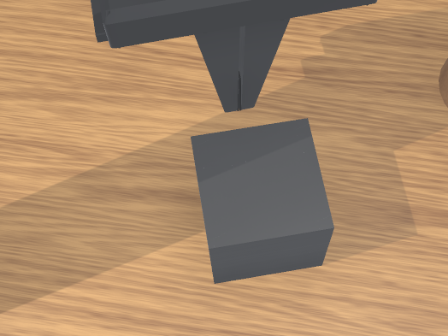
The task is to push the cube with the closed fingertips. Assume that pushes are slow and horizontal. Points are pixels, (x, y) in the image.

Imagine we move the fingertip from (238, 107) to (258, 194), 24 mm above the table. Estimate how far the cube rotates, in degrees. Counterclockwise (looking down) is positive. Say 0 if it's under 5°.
0
